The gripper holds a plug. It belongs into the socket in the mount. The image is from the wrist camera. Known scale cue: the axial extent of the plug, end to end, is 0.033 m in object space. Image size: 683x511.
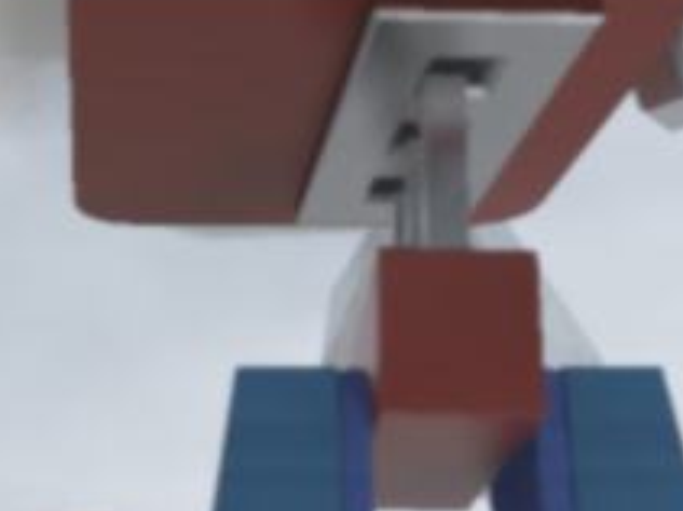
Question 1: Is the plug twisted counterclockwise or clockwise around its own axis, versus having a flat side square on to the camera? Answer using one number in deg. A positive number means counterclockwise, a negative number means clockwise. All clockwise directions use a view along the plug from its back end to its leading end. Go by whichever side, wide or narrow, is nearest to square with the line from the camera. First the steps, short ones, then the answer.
Across its leading end, its midline runs from (406, 147) to (442, 148)
Square to the camera, that would run from (406, 148) to (443, 146)
So it's rolled about 8° clockwise
Answer: -8
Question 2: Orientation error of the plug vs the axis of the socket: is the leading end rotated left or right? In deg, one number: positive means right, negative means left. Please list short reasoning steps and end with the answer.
Leading end at (424, 147)
30 mm back along its center line: (429, 443)
If it were straight, that would be at (453, 444)
The difference has a component of 23.9 px left
At about 11.09 px/mm, that's 23.9 / 11.09 = 2.2 mm
Its back end leans asin(2.2 / 30) = 4° that way, so its leading end points right
Answer: +4
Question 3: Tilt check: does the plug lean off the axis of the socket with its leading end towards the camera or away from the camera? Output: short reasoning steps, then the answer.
If it were straight, the plug would be seen about 64° from end-on
It's seen about 63° from end-on
Its back end leans 64 - 63 = 1° towards the camera, so its leading end points away from the camera
Answer: away
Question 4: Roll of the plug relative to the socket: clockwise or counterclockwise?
counterclockwise
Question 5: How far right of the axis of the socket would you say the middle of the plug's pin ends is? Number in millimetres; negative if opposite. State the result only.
-0.4
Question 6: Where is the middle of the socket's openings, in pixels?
(427, 138)
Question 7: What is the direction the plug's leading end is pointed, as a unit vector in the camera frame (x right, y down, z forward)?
[0.03, -0.94, 0.33]
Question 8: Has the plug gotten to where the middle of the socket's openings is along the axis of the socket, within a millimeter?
yes
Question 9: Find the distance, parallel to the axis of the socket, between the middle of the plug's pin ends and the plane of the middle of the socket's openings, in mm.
0.5 mm
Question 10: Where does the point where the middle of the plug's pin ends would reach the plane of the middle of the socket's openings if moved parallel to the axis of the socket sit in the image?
(424, 143)
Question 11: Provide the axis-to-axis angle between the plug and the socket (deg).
4°
